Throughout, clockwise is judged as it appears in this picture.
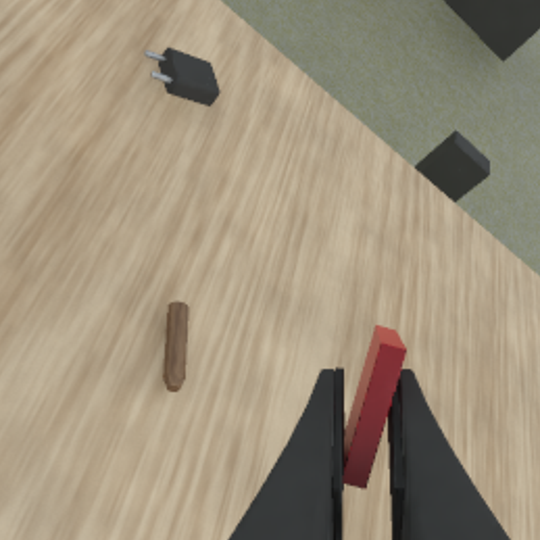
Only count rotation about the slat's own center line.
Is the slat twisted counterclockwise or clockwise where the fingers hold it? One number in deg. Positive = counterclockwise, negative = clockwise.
-15.9
